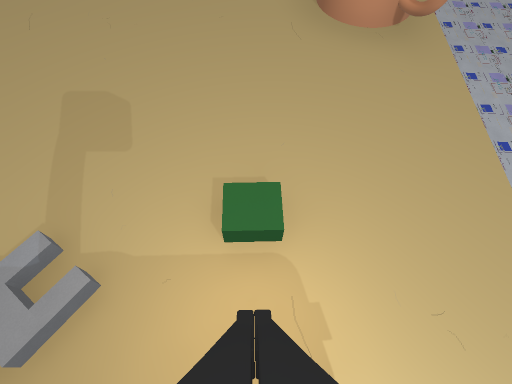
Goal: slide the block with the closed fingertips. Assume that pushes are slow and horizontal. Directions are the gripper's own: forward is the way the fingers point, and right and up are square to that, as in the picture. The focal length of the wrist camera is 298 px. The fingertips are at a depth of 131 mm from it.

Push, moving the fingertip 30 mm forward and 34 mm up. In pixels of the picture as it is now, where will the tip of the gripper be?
(252, 227)

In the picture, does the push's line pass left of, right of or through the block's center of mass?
Through it

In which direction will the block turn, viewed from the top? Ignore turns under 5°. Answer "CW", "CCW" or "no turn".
no turn
